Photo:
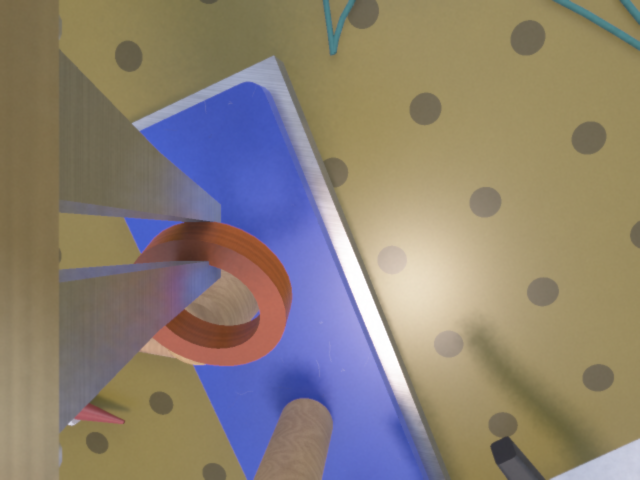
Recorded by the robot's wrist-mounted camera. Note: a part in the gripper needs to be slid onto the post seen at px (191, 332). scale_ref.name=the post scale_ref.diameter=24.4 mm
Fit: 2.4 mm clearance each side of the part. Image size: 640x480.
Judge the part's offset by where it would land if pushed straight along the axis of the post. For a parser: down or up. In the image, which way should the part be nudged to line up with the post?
down
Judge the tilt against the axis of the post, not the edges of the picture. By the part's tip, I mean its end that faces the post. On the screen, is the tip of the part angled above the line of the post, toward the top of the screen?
Yes
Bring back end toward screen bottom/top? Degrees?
Toward screen top, 21.0°
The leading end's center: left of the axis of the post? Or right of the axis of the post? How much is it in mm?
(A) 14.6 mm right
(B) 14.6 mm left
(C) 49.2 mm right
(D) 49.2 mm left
A
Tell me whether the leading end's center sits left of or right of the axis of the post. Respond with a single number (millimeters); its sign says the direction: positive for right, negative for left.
14.6
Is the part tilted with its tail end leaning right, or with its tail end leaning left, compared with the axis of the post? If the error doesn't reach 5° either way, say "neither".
neither
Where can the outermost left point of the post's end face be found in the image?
(161, 330)
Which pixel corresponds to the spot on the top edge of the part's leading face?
(202, 220)
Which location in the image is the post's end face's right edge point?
(221, 334)
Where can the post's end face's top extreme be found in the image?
(189, 302)
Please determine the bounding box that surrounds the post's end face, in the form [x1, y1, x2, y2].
[161, 302, 221, 362]
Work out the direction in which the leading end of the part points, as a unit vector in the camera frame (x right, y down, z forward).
[0.12, -0.54, 0.84]
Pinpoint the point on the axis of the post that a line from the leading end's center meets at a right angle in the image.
(172, 349)
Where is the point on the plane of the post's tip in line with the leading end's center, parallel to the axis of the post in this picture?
(232, 274)
